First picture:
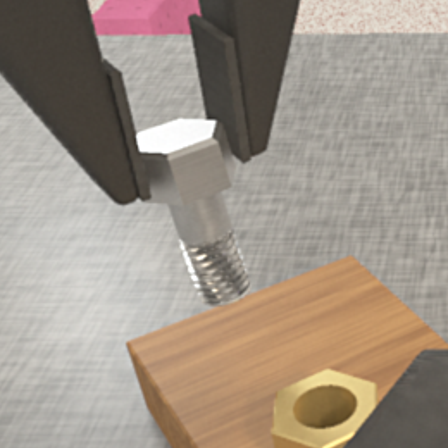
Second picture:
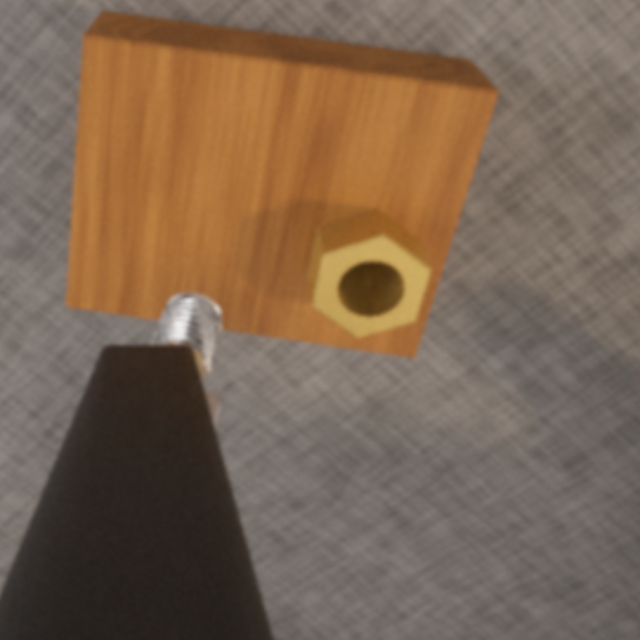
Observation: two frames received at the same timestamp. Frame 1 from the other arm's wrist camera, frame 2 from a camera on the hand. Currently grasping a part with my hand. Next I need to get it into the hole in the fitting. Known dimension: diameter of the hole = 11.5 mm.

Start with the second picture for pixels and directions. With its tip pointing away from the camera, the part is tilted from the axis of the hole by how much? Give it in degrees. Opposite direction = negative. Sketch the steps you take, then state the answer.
Tip at [193, 315]
10 mm back along its center line: [181, 353]
If it were straight, that would be at [189, 352]
The difference has a component of 0.4 px further from the camera
At about 5.35 px/mm, that's 0.4 / 5.35 = 0.1 mm
Its rear end leans asin(0.1 / 10) = 1° that way, so its tip points nearer to the camera
Answer: -1

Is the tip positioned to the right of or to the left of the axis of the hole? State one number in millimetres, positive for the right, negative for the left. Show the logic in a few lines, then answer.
Tip at [193, 315], hole at [371, 289]
Gap along the axis ≈ 9.4 mm
Pushed straight in, it lands at [196, 285]
Its miss has a component of 173.4 px to the left
Scale that way ≈ 5.78 px/mm
Offset = 173.4 / 5.78 = 30.0 mm
Answer: -30.0

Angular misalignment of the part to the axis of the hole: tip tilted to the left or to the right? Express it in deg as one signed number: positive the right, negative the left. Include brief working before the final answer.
Tip at [193, 315]
10 mm back along its center line: [181, 353]
If it were straight, that would be at [189, 352]
The difference has a component of 8.6 px to the left
At about 6.43 px/mm, that's 8.6 / 6.43 = 1.3 mm
Its rear end leans asin(1.3 / 10) = 7° that way, so its tip points to the right
Answer: 7
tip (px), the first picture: [226, 293]
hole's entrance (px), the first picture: [325, 406]
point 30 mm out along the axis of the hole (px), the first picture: [302, 269]
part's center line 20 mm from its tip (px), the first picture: [195, 200]
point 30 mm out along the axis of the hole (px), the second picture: [402, 406]
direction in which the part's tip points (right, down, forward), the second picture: [0.22, -0.45, 0.87]
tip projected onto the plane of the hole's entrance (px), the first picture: [235, 331]

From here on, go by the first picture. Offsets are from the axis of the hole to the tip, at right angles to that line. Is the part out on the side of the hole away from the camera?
Yes
